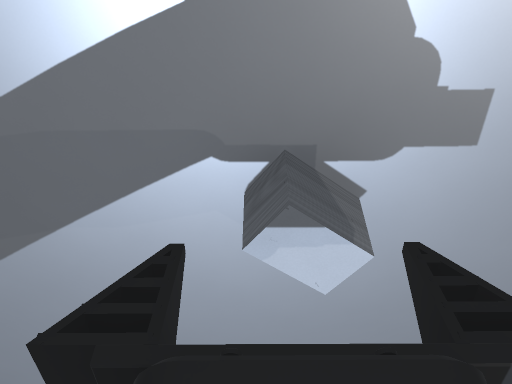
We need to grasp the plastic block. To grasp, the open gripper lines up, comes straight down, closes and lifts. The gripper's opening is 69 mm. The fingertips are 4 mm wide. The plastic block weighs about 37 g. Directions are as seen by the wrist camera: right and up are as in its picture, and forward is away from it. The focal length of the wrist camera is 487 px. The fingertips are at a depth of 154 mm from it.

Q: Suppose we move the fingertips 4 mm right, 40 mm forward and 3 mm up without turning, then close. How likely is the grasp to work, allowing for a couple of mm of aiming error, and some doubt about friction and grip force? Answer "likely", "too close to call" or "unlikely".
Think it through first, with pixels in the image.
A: Open fingertips: (209, 228) and (382, 226)
Their height above the table: 22 mm
Way in: clear.
The fingers overlap it by 13 mm from their tips.
Width at the pads: 49 mm
Once gripped, the pads press on it head-on.
Weight: about 37 g
Center of mass: (305, 222), 2 mm horizontally from the middle of where it's gripped
The pads can hold that.
Answer: likely

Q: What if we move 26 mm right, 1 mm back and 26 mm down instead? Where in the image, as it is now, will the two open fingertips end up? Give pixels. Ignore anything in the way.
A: (266, 331) and (486, 330)

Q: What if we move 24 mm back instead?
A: (172, 258) and (430, 257)

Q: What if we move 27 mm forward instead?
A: (195, 239) and (380, 238)
